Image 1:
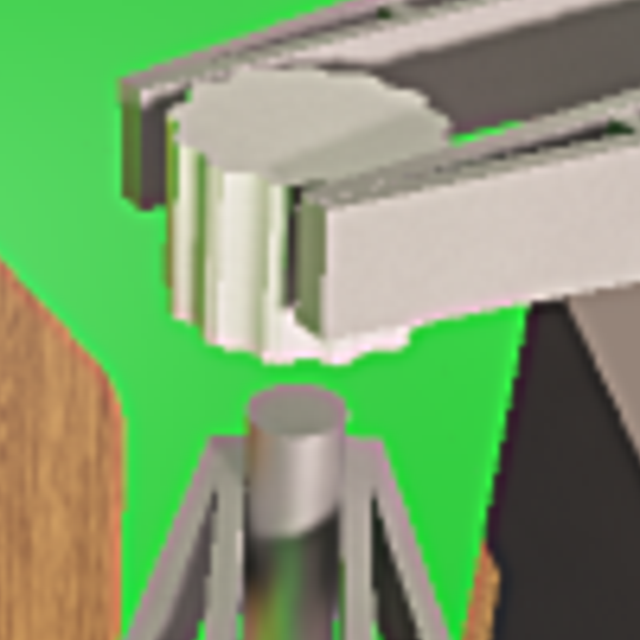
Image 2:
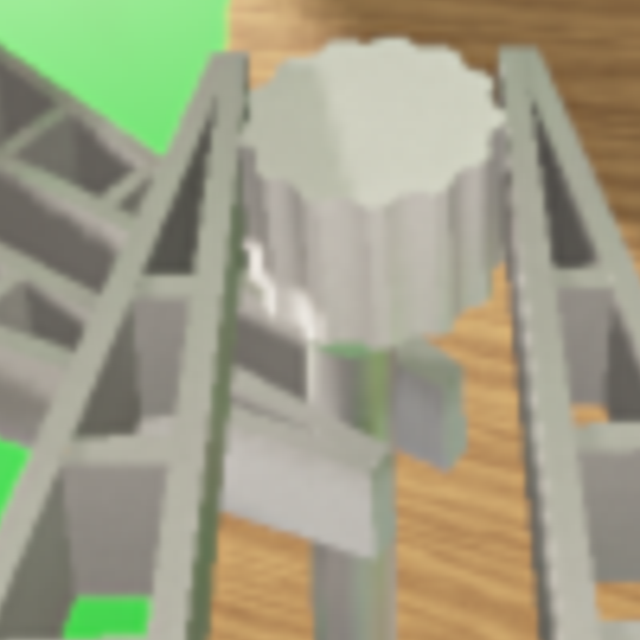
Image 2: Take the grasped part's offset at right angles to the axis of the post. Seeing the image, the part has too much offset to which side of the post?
The right

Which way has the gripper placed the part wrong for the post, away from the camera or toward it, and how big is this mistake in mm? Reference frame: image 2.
Toward the camera, 1.8 mm.

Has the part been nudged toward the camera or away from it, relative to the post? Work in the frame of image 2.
Toward it

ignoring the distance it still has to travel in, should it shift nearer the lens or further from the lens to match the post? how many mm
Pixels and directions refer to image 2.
further from the lens, 1.8 mm
